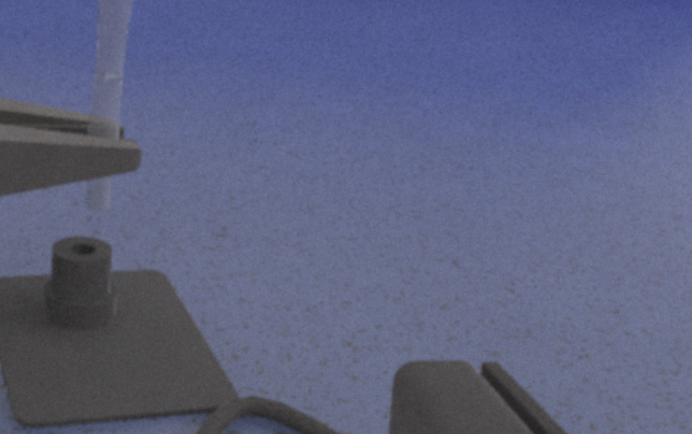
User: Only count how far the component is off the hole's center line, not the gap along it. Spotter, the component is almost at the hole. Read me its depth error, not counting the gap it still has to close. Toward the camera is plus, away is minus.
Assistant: -3.2 mm
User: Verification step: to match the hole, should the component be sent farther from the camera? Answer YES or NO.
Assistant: NO
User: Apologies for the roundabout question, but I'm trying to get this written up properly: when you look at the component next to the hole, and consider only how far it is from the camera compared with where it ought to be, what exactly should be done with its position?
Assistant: Move it closer to the camera
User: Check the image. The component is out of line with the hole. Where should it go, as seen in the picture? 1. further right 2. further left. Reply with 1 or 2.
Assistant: 2
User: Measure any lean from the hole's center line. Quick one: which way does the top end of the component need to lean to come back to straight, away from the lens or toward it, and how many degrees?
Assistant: Away from the lens, 6.2°
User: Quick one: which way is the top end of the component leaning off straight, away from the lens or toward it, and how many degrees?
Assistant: Toward the lens, 6.2°
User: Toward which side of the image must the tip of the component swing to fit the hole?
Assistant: Right
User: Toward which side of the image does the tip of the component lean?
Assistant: Left
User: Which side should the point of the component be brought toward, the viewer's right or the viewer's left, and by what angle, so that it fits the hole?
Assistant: The viewer's right, 2.0°
